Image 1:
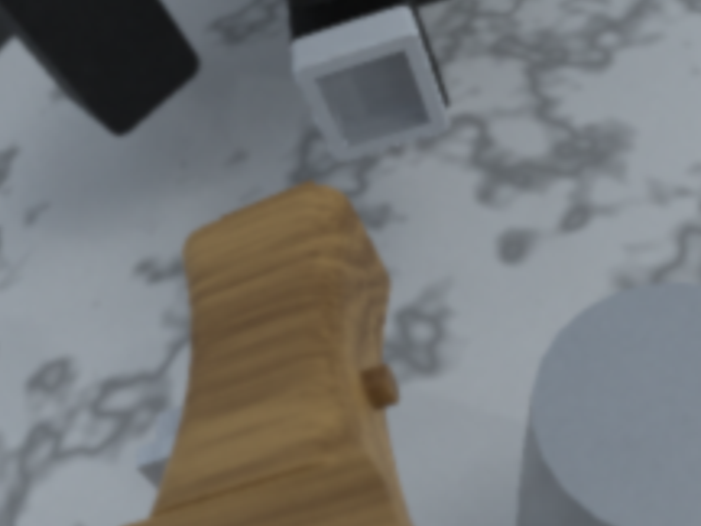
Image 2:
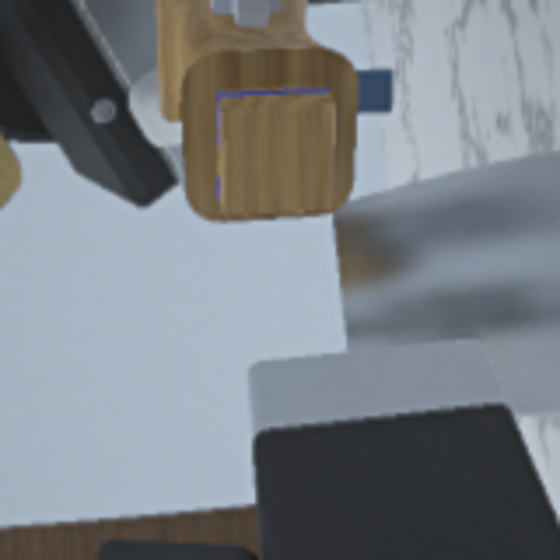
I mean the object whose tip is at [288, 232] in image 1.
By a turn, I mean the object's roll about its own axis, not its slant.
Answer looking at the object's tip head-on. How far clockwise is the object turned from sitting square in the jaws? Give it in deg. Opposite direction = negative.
+26
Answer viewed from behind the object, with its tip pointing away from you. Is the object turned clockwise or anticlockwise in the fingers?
Anticlockwise
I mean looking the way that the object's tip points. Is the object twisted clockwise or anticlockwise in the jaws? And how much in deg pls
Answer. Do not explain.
Anticlockwise, 26 degrees
